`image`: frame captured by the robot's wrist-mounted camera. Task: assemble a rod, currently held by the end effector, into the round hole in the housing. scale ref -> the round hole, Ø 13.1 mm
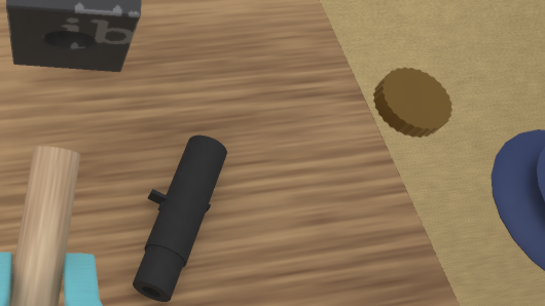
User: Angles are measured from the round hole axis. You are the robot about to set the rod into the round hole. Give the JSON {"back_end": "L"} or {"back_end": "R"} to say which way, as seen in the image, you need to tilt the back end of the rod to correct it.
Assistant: {"back_end": "R"}
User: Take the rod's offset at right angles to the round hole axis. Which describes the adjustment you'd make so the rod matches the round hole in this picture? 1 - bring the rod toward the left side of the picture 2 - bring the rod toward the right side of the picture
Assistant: 2
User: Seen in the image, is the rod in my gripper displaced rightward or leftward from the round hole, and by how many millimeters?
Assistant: Leftward, 1.1 mm
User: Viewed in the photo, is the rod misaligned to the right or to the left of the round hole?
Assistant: Left
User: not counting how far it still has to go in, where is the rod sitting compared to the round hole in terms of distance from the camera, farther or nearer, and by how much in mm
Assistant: nearer, 4.7 mm
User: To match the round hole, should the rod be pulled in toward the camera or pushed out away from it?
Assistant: Pushed out
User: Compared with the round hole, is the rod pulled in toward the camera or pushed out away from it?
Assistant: Pulled in
